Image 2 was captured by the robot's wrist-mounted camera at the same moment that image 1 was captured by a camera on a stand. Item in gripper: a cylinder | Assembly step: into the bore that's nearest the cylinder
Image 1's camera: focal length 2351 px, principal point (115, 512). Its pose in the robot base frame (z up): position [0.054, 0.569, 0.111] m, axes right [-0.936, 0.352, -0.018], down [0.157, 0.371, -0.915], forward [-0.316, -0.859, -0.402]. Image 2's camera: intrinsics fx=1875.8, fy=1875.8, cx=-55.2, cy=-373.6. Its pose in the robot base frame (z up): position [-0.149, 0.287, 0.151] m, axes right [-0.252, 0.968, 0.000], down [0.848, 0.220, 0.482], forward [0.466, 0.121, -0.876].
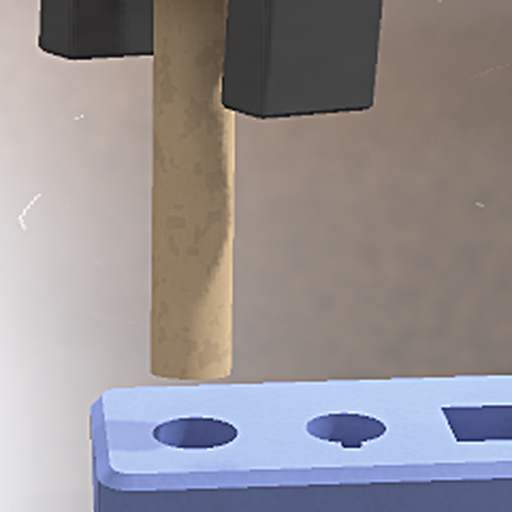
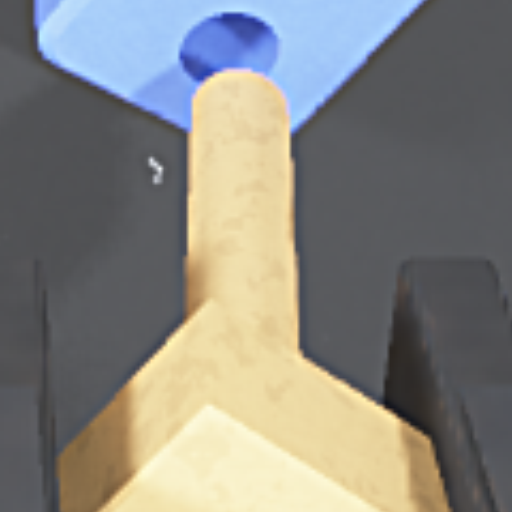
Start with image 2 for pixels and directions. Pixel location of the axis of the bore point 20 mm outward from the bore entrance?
(260, 209)

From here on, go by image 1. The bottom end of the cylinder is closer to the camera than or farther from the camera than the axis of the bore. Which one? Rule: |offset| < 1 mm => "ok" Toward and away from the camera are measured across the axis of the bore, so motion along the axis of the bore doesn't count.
ok

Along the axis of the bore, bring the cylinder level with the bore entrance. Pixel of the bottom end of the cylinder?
(190, 434)

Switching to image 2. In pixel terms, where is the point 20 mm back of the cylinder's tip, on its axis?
(240, 255)

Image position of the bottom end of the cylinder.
(240, 110)

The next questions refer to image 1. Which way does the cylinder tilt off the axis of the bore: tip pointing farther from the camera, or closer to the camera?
closer

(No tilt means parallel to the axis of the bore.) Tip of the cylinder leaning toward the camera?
Yes

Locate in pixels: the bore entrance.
(195, 432)

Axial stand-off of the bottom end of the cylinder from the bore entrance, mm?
7.3 mm

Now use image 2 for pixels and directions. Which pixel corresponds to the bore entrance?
(229, 51)

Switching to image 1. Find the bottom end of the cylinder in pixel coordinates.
(190, 372)

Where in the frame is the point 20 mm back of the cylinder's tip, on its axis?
(192, 190)

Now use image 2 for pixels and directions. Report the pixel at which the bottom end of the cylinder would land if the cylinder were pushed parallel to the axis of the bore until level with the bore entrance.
(229, 56)

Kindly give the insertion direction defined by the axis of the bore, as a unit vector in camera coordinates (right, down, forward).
[0.00, -0.48, 0.88]

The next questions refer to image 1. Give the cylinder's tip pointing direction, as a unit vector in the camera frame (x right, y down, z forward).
[-0.01, 0.98, 0.22]

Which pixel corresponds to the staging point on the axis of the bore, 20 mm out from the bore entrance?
(194, 260)

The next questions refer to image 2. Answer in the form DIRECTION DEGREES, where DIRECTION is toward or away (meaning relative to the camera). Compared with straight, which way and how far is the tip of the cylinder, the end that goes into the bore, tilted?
away 9.0

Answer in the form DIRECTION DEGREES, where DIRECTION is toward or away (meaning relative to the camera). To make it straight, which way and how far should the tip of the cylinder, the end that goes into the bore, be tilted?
toward 9.0
